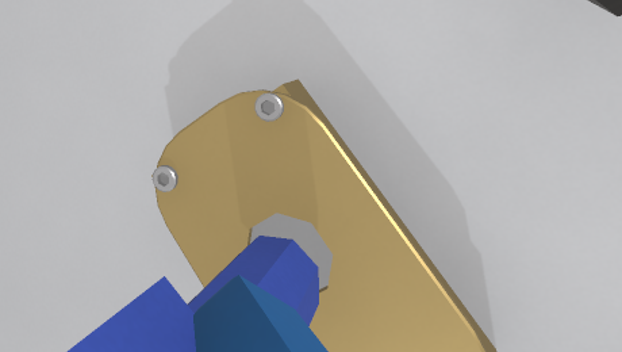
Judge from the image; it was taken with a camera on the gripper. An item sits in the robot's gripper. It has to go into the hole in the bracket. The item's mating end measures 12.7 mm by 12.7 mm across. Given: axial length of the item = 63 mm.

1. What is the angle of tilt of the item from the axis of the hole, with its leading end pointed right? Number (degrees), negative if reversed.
-2
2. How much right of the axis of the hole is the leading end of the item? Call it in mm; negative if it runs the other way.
-0.1
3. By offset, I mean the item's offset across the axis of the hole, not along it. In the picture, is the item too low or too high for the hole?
It's too low in the picture.
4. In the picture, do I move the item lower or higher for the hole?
Move it higher in the picture.
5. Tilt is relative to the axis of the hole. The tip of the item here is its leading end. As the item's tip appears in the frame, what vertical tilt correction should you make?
Tip tilted up
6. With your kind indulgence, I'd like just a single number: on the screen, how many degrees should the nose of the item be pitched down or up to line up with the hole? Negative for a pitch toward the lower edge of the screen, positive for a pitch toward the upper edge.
+4°
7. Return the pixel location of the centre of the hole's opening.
(287, 257)
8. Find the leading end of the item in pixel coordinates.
(276, 278)
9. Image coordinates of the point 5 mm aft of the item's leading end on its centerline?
(269, 289)
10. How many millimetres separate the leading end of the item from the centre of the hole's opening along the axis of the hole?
6.7 mm
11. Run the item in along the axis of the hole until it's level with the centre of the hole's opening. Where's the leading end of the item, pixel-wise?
(286, 263)
